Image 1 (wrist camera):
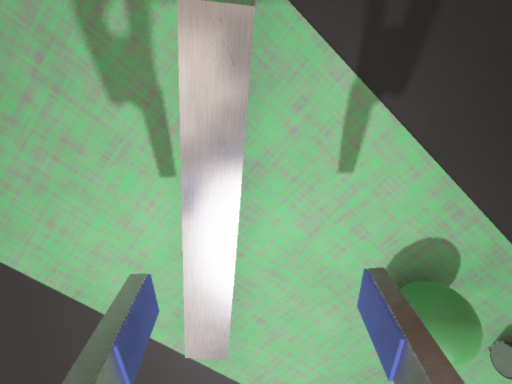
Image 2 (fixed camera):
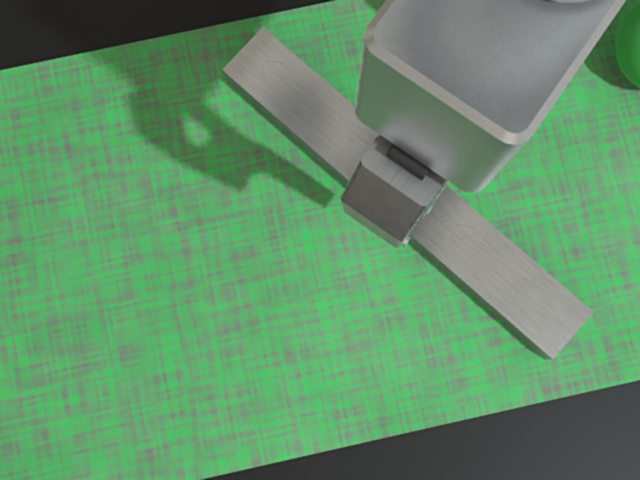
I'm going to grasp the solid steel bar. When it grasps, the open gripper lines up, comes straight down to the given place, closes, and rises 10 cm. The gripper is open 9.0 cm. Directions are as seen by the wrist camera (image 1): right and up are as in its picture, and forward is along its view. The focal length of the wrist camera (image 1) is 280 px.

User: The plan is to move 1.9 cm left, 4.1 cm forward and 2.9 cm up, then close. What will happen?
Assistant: It's held firmly, and lifts cleanly.

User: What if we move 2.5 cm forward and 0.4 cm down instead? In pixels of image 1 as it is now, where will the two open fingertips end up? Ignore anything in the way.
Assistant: [172, 282] and [342, 278]

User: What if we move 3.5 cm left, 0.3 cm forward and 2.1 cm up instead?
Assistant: [79, 243] and [279, 238]

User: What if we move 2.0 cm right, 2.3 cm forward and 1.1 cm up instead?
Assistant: [209, 255] and [381, 250]

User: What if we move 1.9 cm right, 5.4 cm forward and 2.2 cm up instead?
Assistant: [215, 227] and [357, 224]
